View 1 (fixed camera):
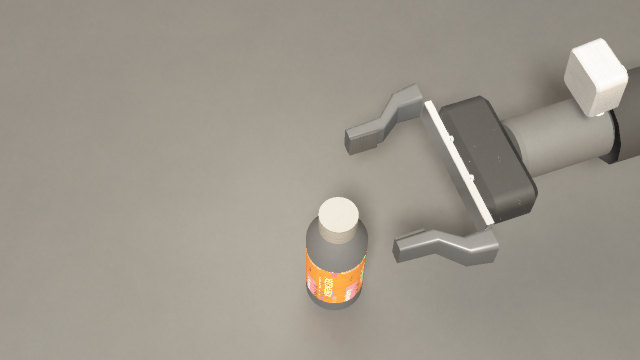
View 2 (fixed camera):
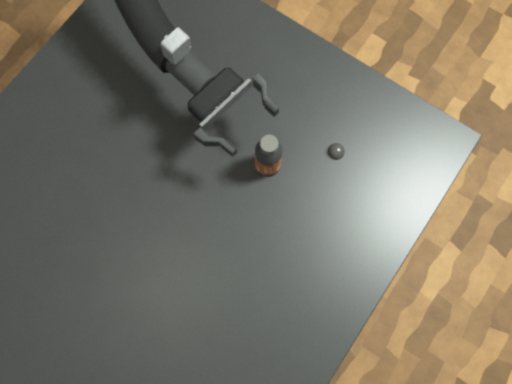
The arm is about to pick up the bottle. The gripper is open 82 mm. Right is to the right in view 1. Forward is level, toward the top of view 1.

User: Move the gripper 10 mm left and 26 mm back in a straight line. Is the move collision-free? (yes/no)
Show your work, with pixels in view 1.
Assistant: Path of the gripper's tip: [370, 194] to [356, 227]
Height above the table: 127 mm to 127 mm
Nothing is in the way.
Answer: yes
